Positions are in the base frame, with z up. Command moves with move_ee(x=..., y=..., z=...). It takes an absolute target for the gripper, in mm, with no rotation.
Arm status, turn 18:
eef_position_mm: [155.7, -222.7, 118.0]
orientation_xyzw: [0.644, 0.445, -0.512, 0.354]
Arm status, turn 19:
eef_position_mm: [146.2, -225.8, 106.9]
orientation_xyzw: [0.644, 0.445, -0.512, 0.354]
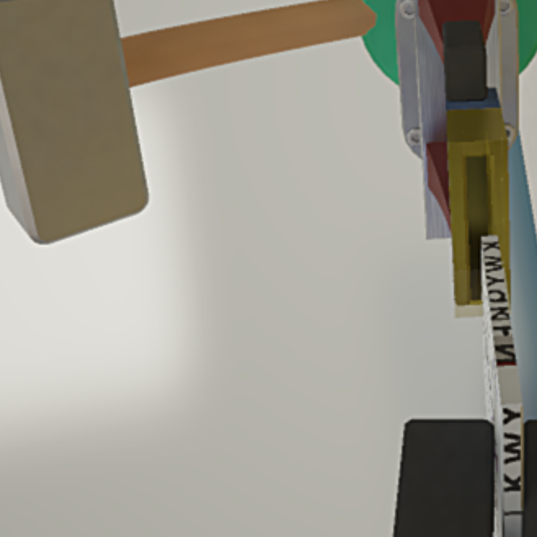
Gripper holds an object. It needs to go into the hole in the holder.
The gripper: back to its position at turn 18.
move_ee(x=155.7, y=-222.7, z=118.0)
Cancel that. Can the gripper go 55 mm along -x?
move_ee(x=91.2, y=-225.8, z=106.9)
